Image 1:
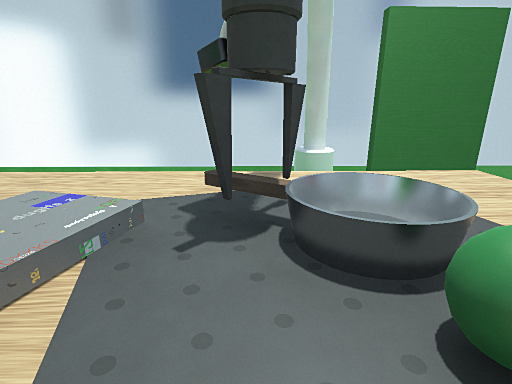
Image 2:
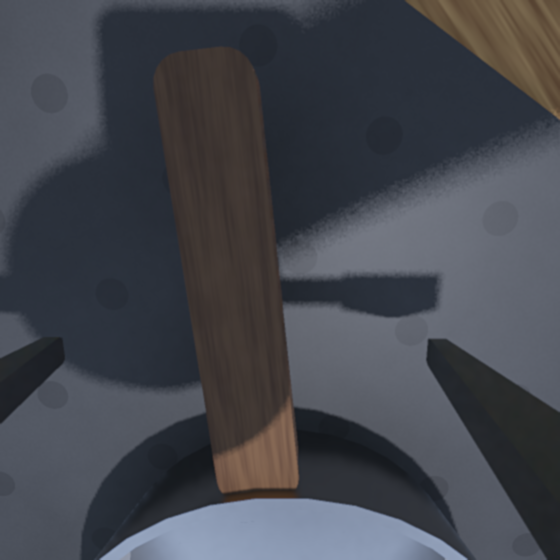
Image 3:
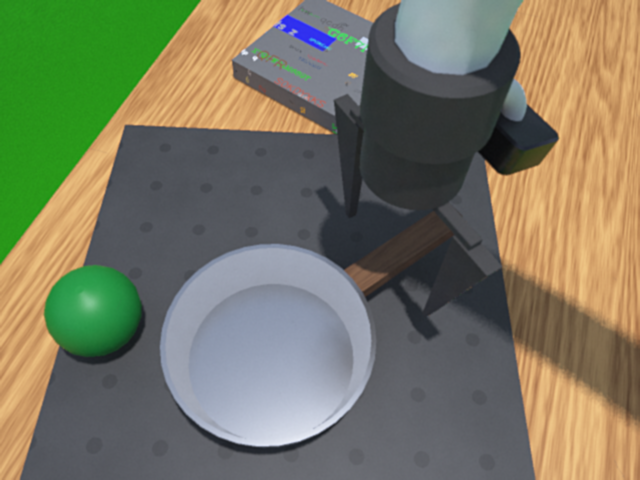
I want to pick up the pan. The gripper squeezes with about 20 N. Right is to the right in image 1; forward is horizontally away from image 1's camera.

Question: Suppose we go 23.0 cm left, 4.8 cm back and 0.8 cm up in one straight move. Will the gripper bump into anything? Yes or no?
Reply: Yes
